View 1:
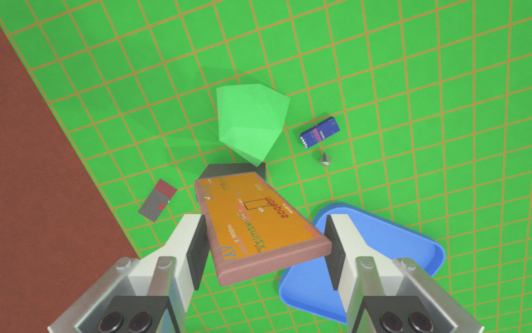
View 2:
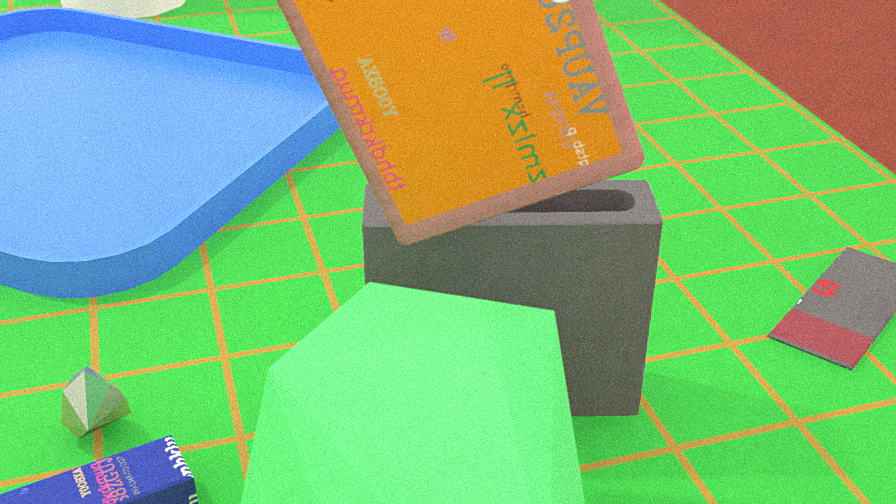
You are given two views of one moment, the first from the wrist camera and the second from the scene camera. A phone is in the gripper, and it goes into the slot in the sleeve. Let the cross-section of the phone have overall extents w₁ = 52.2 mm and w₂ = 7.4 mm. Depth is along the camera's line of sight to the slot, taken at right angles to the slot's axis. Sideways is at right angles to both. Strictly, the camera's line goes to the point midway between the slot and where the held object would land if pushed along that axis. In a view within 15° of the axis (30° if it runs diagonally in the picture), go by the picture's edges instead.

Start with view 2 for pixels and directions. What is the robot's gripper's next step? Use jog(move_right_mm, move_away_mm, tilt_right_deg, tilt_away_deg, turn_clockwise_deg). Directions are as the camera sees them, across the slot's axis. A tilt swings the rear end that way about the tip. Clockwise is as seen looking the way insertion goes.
jog(-1.9, 16.2, 22, 3, -2)
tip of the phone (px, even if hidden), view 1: (226, 179)
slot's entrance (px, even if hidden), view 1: (230, 191)
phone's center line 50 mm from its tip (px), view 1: (243, 205)
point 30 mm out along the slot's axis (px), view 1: (224, 208)
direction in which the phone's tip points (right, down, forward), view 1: [-0.37, -0.28, 0.89]
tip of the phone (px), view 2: (519, 200)
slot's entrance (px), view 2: (510, 201)
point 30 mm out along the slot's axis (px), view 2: (514, 72)
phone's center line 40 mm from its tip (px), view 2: (445, 24)
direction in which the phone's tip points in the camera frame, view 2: [0.37, 0.77, 0.52]
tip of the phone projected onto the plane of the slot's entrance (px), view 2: (517, 241)
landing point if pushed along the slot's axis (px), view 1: (228, 174)
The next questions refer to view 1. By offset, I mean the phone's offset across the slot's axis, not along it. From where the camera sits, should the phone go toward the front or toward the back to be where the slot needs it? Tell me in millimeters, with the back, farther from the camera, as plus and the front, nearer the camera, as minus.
+15 mm
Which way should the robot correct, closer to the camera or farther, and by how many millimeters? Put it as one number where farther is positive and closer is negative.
+15 mm
